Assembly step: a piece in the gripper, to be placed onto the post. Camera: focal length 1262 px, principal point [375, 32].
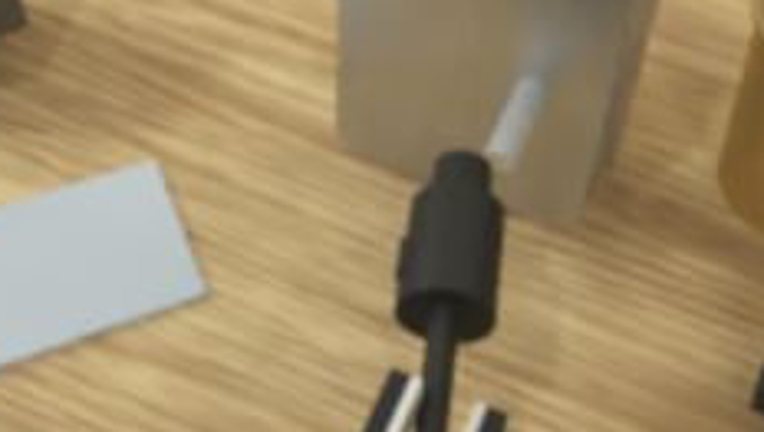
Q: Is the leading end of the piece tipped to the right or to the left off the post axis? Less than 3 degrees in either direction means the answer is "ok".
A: Left
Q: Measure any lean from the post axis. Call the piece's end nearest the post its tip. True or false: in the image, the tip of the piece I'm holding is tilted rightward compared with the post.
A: False
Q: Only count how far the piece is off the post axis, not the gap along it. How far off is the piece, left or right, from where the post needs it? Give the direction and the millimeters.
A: 6 mm left
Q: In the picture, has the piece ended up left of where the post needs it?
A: Yes
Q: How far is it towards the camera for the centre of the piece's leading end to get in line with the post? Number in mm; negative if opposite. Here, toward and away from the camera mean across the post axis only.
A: -1
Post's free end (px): [499, 161]
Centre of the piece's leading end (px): [463, 167]
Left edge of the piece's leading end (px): [434, 160]
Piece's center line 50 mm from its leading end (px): [432, 417]
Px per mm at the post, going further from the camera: 3.2
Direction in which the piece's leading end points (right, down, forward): [0.15, -0.71, 0.69]
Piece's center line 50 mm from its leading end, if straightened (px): [353, 396]
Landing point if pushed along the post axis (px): [473, 146]
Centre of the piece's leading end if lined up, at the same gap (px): [490, 183]
